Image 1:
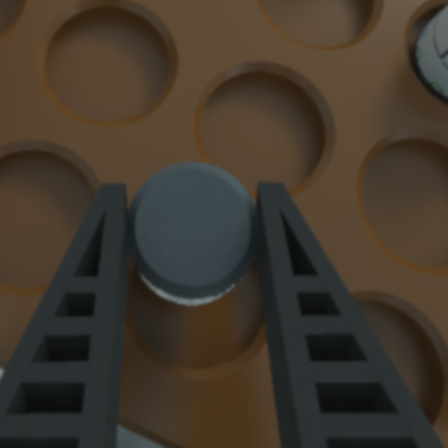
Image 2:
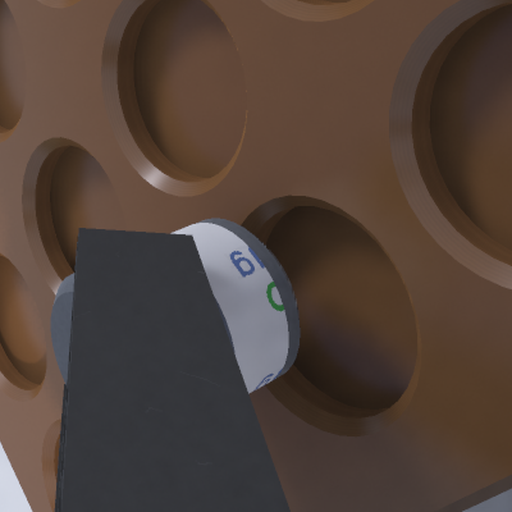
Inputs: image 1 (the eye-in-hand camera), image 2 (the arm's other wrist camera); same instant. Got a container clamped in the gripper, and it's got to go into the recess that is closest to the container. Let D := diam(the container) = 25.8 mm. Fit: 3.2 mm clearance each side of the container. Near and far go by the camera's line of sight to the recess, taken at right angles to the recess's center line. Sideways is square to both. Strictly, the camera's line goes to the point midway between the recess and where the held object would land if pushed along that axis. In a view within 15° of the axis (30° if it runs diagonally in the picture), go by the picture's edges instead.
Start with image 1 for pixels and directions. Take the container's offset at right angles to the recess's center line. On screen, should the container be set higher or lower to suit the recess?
lower
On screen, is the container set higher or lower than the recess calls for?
higher
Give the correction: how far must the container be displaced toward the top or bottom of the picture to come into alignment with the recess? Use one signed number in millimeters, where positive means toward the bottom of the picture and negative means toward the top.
+10.1 mm
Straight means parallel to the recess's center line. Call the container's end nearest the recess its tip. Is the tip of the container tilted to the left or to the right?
The tip is tilted to the right.
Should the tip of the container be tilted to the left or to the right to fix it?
The tip should be tilted to the left.
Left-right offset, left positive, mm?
2.5 mm
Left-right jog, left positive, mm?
-2.5 mm
